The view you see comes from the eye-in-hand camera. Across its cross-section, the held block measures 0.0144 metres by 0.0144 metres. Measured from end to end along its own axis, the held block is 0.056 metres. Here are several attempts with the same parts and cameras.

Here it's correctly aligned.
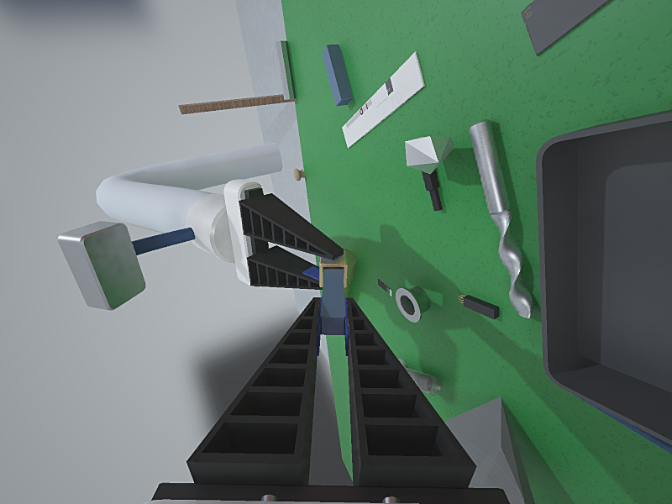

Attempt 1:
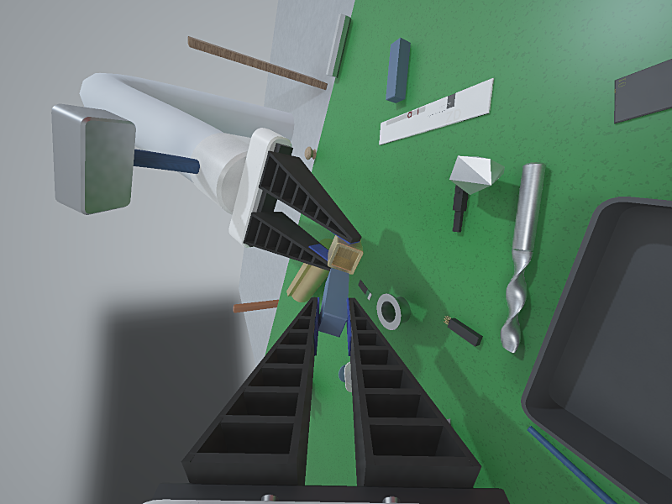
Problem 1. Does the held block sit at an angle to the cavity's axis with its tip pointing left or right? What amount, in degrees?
Right, 3.6°

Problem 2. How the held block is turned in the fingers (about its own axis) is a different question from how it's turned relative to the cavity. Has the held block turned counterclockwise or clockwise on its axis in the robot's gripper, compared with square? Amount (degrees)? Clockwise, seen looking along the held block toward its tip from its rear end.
Clockwise, 17.2°

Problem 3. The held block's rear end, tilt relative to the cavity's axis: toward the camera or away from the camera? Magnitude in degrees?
Toward, 1.4°

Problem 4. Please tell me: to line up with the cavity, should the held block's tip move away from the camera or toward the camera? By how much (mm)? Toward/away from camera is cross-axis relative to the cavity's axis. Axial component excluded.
Toward, 15 mm

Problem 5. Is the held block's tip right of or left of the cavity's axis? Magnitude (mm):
Left, 7 mm

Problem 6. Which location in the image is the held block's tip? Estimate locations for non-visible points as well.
[337, 277]

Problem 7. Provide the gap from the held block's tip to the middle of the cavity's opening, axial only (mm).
1 mm

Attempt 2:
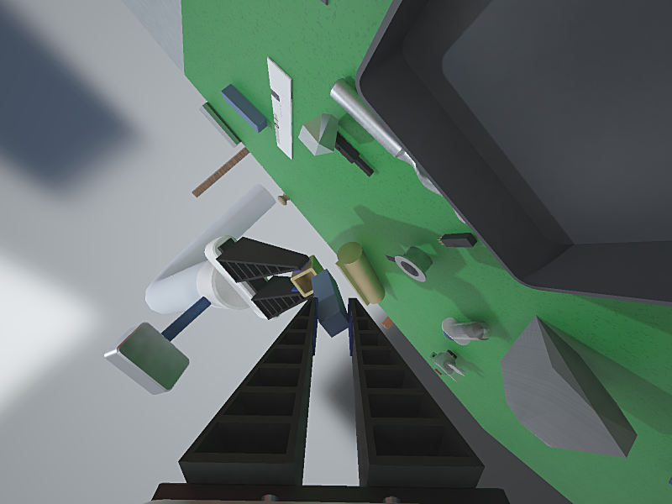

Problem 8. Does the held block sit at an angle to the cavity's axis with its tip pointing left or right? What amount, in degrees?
Left, 7.6°

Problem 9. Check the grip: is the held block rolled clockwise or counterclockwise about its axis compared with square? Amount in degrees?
Counterclockwise, 32.0°

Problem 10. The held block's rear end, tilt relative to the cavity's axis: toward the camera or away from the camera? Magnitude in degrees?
Toward, 4.1°

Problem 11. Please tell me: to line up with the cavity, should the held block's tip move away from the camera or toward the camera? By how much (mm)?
Away, 9 mm

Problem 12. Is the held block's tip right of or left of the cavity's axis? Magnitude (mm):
Right, 12 mm

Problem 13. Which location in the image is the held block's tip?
[323, 279]

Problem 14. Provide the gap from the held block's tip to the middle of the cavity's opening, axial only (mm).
9 mm

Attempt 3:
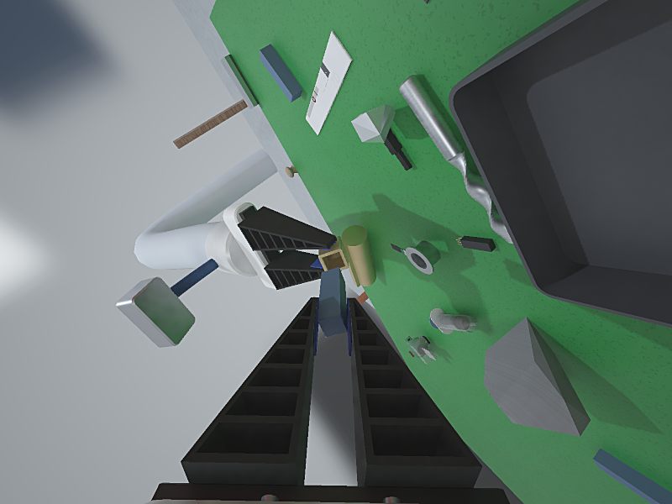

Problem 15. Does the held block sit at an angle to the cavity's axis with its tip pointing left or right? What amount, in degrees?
Right, 2.2°

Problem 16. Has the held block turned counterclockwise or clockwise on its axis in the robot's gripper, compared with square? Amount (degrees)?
Counterclockwise, 20.3°

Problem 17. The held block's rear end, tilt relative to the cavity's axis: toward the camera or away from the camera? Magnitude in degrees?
Toward, 5.3°

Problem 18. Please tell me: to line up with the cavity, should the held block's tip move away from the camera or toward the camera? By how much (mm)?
Away, 3 mm

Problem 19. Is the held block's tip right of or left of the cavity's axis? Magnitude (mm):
Left, 1 mm

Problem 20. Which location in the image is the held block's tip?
[333, 276]

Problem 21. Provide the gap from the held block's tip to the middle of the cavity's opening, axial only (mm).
26 mm
